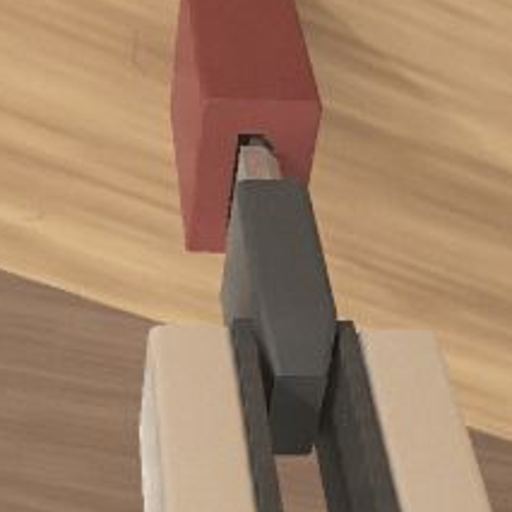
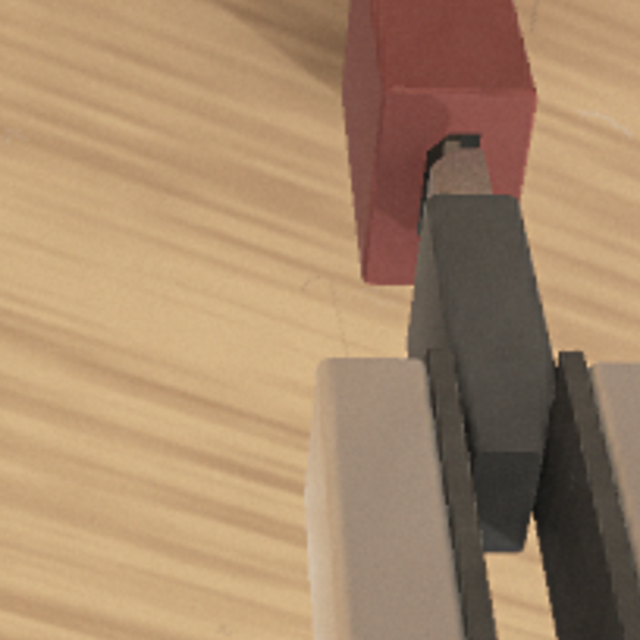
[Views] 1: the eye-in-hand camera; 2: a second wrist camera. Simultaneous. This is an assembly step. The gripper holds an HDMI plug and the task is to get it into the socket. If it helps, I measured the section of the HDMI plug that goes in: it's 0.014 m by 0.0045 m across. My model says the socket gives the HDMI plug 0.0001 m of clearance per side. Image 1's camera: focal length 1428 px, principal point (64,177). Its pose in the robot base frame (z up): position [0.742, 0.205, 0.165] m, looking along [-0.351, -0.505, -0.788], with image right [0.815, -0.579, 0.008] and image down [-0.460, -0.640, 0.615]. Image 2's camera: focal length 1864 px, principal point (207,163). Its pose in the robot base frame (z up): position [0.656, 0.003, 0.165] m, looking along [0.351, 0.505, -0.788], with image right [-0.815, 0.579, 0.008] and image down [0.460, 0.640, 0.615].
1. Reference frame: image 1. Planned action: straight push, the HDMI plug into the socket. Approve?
Yes. It's lined up and straight, so slide it straight in.
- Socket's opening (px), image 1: (251,181)
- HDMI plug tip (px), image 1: (253,191)
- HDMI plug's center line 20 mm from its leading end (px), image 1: (274,306)
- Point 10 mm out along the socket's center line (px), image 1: (261,235)
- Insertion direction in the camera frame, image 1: [-0.01, -0.62, 0.79]
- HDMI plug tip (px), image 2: (449,207)
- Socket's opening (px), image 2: (446,193)
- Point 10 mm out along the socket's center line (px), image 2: (459,264)
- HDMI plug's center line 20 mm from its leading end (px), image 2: (475,359)
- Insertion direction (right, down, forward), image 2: [-0.01, -0.62, 0.79]
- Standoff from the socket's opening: 0.19 cm
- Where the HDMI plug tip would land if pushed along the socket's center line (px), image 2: (447,194)
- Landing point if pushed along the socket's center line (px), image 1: (251,181)
